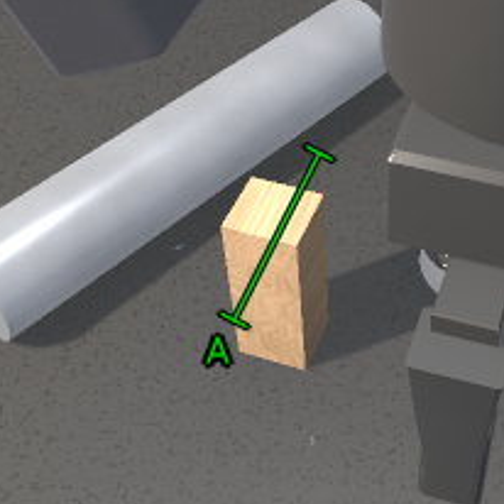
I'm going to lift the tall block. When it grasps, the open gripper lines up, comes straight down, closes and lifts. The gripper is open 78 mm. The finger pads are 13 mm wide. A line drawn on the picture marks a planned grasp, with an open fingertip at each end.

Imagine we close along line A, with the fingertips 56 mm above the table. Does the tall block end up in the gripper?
Yes.
